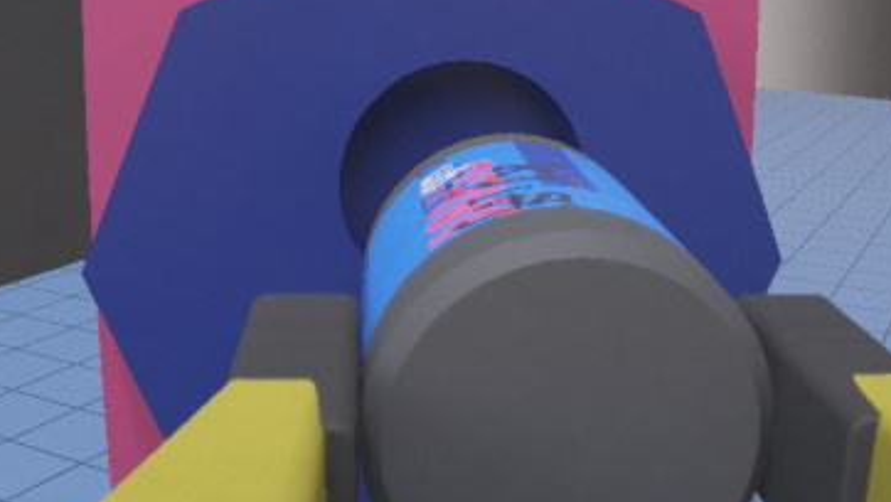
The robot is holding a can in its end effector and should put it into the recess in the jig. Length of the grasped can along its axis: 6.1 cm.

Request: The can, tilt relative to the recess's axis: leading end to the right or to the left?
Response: right
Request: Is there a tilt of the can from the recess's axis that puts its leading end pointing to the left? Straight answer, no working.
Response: no
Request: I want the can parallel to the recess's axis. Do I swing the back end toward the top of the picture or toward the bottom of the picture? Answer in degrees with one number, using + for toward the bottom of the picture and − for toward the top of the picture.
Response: 0
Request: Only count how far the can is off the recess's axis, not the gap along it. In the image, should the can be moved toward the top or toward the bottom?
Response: Top
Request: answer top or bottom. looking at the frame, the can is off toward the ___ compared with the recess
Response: bottom
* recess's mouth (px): (463, 184)
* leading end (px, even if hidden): (505, 272)
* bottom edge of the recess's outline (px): (461, 303)
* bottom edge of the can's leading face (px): (502, 392)
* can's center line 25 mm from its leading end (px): (527, 327)
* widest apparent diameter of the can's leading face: 254 px
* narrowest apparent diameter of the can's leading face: 243 px
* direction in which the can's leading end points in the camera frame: [0.00, -0.27, 0.96]
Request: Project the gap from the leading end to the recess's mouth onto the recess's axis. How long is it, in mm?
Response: Unclear when looking along the axis: roughly 16 to 37 mm. A look from the side would help.
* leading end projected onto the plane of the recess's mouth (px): (470, 220)
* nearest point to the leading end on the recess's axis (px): (498, 230)
